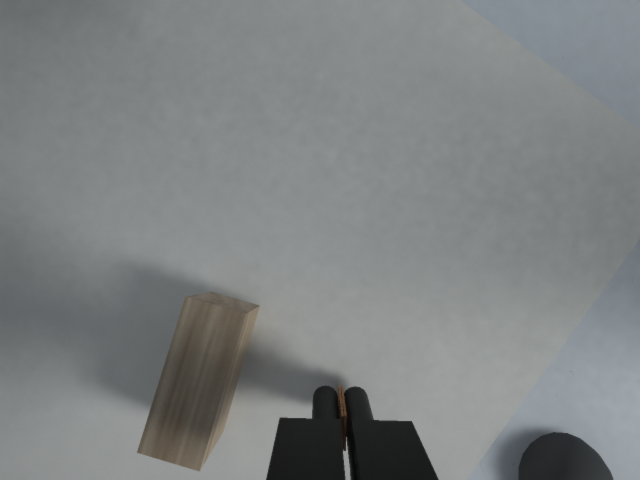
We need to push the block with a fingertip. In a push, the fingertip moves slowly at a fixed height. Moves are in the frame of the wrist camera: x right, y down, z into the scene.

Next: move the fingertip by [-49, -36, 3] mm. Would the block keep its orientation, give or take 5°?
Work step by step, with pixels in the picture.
The push goes from [340, 400] to [230, 316].
In the picture, it goes mostly left.
The center of mass is at [206, 370]. Projected to the push's height, it's at [212, 364].
The push's line passes above the center of mass.
Pushing left, above the center of mass, turns it counterclockwise.
Answer: No
